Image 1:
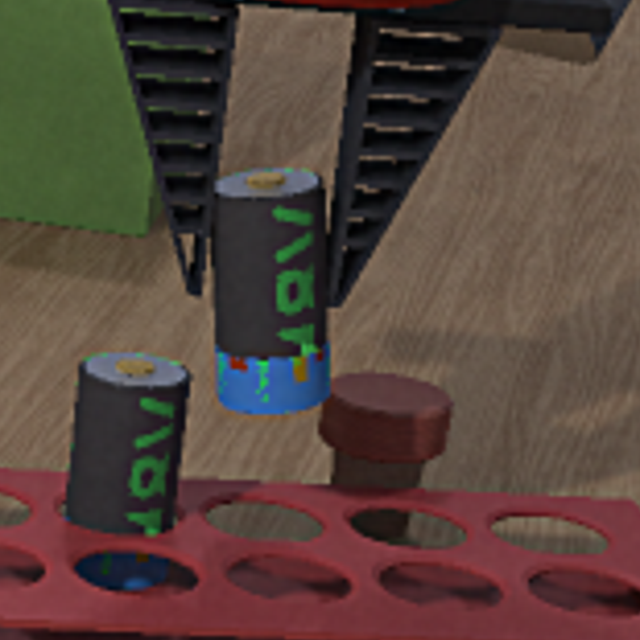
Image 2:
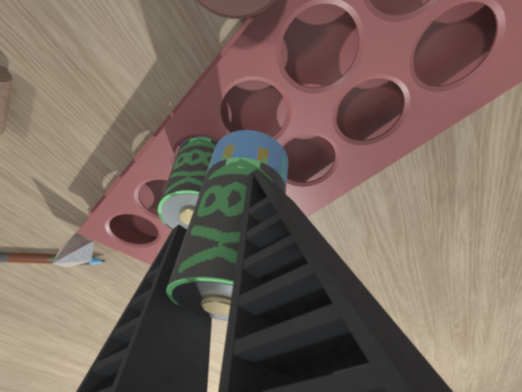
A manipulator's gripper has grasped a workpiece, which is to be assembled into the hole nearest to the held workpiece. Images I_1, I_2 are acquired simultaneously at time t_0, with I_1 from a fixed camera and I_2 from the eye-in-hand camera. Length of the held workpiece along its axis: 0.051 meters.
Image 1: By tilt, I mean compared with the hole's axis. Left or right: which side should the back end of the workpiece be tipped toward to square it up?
Right

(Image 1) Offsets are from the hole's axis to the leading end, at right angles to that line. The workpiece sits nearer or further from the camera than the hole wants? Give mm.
Nearer, 1.1 mm.

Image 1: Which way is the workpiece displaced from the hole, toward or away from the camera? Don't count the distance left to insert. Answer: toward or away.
toward

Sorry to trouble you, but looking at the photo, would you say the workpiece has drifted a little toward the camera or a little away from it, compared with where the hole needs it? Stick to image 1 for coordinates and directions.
toward

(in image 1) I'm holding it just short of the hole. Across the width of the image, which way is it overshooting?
To the left.
